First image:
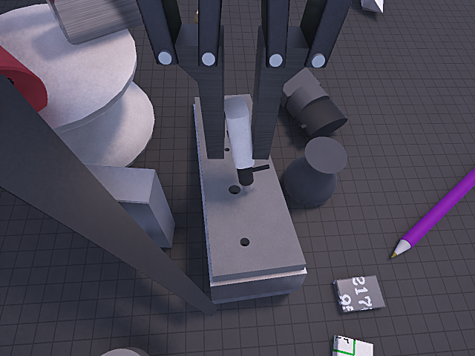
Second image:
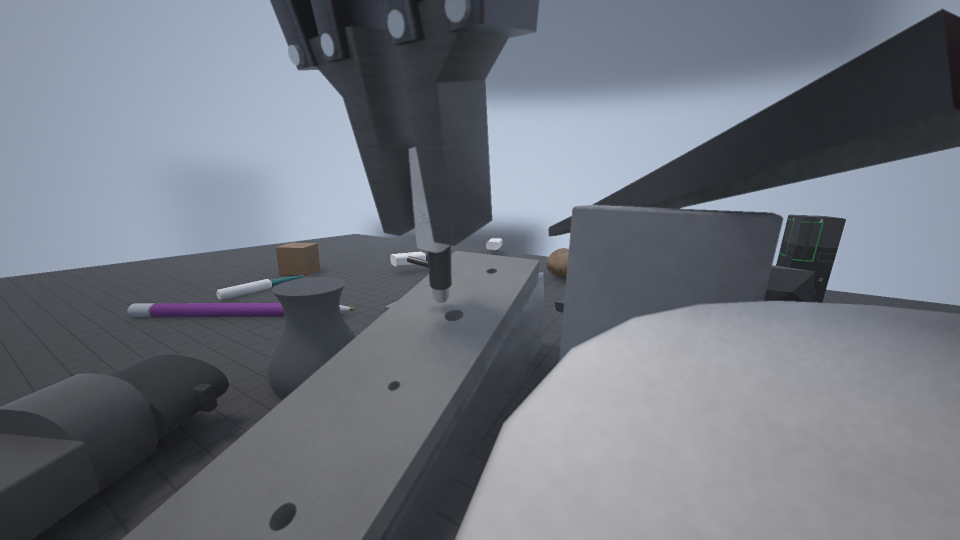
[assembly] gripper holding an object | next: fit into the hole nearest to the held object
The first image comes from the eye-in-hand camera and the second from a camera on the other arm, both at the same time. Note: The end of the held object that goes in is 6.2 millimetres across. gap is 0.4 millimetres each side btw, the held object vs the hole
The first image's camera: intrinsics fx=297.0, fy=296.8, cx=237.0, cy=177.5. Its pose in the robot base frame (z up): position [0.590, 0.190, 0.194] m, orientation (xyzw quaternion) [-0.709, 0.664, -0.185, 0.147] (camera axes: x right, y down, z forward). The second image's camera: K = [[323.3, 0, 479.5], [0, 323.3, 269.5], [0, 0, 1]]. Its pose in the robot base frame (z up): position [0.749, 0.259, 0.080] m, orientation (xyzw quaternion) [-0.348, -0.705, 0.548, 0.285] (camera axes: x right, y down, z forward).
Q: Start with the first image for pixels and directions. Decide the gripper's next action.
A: Swing the object's rear end 9 deg right, pivoting on its tip. Move the object 0.7 cm left and 0.2 cm farther from the camera. Then guide it straight in.

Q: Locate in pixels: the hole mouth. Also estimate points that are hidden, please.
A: x=234, y=189

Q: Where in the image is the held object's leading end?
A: x=247, y=188

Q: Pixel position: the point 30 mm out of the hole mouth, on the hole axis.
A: x=235, y=151

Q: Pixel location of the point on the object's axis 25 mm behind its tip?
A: x=242, y=157

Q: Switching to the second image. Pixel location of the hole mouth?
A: x=454, y=315

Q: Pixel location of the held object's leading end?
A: x=441, y=299

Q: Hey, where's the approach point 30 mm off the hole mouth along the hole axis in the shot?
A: x=441, y=241

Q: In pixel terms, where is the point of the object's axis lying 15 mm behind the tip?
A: x=439, y=266

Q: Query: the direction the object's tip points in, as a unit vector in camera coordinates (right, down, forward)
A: [-0.03, 0.85, 0.53]

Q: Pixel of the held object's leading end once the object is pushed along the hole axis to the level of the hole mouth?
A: x=442, y=307

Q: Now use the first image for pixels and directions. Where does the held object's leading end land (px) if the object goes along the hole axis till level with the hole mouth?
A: x=247, y=192

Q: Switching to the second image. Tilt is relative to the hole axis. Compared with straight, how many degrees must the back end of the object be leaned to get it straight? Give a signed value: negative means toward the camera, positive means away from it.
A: +6°

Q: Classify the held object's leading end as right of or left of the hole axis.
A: Left

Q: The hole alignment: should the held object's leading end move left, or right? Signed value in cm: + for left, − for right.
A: -0.4
